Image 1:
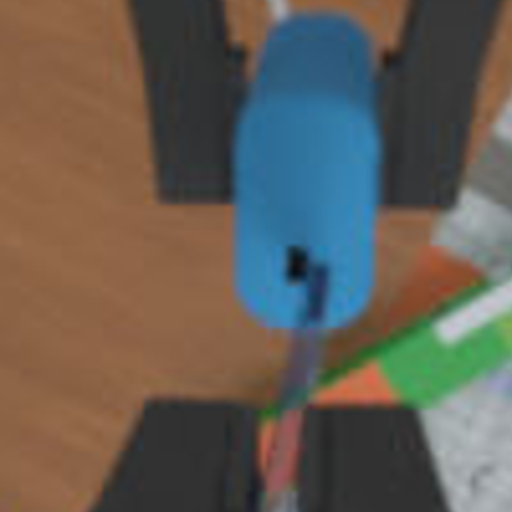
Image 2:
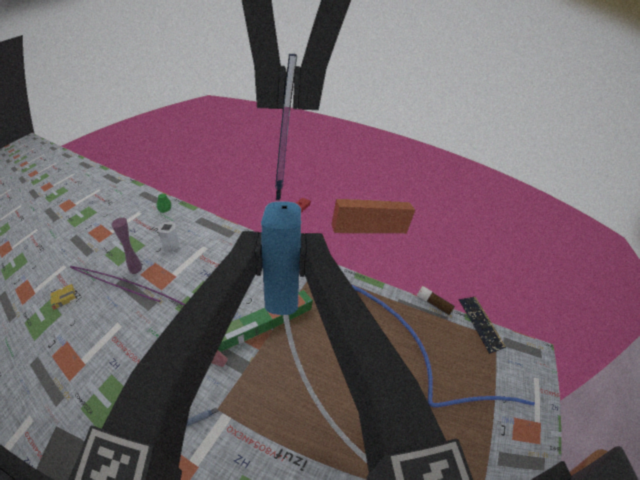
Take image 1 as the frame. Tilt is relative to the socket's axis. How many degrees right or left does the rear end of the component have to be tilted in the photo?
3° right.
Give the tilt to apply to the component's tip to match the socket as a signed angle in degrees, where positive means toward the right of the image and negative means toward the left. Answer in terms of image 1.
-3°
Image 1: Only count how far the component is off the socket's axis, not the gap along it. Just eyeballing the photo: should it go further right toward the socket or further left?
It should go further left.
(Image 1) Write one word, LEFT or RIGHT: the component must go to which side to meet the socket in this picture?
LEFT
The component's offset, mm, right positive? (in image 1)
3 mm
